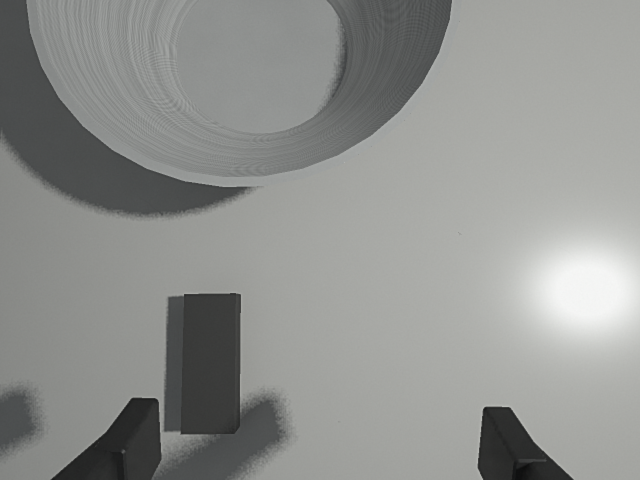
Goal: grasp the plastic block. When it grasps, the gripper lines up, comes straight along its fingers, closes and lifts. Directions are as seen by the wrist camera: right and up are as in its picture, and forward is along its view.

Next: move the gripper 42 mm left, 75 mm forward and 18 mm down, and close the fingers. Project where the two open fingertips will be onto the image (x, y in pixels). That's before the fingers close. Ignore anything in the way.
[118, 403] and [321, 408]

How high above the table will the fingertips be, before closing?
9 mm

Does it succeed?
Yes.

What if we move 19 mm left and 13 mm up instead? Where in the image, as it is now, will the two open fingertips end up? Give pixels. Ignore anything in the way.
[89, 381] and [408, 389]

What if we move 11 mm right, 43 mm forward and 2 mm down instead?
[232, 388] and [471, 394]
